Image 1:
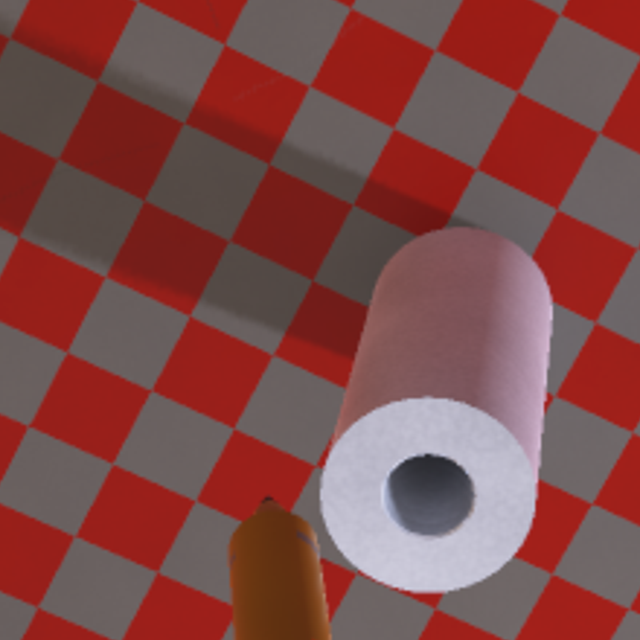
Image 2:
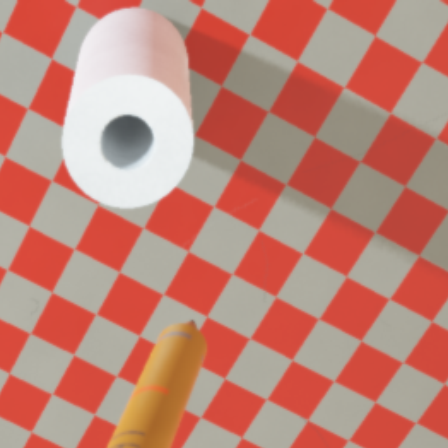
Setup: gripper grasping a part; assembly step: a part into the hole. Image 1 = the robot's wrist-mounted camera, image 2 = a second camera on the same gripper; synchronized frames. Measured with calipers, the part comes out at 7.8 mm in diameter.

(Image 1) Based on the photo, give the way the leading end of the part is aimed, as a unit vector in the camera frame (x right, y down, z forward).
[-0.28, -0.32, 0.91]

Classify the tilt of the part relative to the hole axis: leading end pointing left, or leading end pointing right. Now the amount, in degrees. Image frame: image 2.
10° right

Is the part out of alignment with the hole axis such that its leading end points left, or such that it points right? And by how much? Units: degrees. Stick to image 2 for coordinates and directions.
10° right

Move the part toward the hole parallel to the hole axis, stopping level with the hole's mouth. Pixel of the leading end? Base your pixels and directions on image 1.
(317, 346)

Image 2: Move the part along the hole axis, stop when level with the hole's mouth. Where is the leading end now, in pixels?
(188, 239)

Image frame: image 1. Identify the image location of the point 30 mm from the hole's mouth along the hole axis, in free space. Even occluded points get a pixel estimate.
(406, 619)

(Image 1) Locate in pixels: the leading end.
(267, 500)

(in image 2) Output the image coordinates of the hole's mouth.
(127, 143)

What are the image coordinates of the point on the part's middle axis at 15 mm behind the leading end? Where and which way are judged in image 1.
(275, 571)

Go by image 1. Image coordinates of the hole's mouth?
(428, 496)

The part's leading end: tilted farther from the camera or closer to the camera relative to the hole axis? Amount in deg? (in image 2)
1° farther

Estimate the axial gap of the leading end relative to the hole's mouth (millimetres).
40

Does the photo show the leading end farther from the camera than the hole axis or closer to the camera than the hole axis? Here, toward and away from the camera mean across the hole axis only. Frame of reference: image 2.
farther

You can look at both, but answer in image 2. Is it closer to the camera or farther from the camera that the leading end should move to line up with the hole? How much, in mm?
18 mm closer

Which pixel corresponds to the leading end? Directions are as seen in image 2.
(192, 322)

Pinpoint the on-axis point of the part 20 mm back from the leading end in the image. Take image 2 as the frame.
(171, 370)
